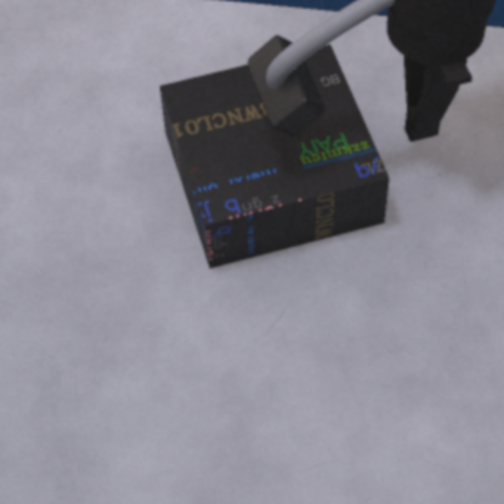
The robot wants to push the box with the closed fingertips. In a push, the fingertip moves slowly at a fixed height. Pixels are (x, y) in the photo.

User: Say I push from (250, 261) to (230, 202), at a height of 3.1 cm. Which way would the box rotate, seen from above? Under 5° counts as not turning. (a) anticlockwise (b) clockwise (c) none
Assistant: b
